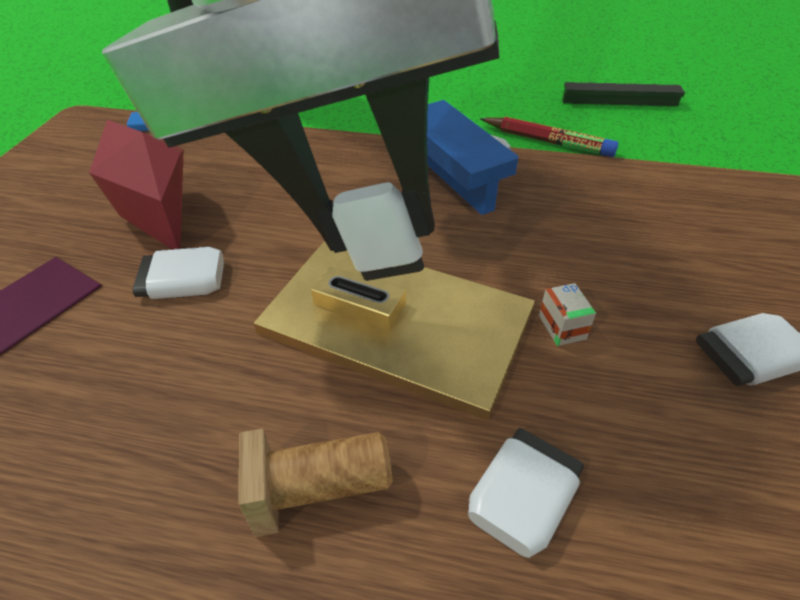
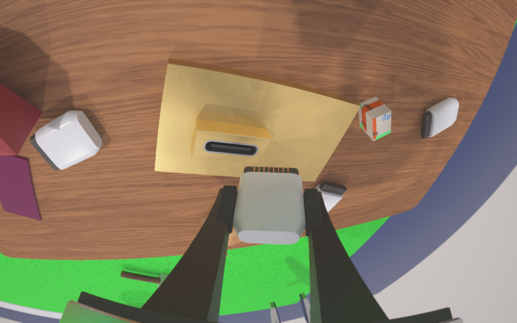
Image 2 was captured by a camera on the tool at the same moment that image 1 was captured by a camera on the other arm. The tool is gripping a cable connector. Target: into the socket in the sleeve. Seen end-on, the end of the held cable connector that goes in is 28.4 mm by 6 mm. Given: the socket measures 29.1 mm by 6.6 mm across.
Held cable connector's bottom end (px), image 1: (393, 272)
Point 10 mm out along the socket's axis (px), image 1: (357, 273)
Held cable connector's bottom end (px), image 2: (271, 171)
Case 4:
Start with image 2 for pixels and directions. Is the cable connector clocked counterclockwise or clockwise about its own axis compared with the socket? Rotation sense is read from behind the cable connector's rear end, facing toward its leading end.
Counterclockwise
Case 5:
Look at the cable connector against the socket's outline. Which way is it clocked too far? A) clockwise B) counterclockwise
B
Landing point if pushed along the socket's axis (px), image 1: (394, 299)
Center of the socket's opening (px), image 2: (231, 148)
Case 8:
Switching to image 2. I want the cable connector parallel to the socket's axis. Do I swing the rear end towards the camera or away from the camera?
Away
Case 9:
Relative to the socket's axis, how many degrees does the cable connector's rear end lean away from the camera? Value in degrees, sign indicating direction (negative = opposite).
-8
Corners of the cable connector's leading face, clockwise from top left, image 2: (243, 165), (298, 167), (297, 176), (244, 174)
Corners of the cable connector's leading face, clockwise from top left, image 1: (365, 273), (425, 263), (423, 271), (362, 282)
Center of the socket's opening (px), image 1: (358, 289)
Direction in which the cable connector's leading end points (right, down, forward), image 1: [0.29, 0.74, 0.60]
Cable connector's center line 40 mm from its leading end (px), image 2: (268, 235)
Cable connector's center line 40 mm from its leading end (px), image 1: (363, 195)
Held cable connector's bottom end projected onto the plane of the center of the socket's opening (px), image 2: (263, 150)
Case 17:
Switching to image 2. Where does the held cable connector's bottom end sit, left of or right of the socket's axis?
Right
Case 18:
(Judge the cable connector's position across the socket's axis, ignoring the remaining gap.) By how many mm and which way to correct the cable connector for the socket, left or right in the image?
16.3 mm left
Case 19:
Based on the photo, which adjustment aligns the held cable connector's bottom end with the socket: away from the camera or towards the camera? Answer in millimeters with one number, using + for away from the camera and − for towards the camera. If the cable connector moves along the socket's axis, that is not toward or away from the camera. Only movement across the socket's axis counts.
-8.6
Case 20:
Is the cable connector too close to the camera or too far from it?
Too far
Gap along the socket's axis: 16.9 mm
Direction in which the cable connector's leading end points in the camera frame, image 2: [0.06, -0.63, 0.78]
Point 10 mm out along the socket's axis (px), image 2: (234, 160)
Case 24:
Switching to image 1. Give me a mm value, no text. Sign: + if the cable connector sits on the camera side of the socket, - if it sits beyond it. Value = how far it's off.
8.0
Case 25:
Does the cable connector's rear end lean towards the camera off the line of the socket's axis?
No
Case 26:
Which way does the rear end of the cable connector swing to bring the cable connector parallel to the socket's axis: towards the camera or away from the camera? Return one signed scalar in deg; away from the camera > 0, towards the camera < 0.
-8
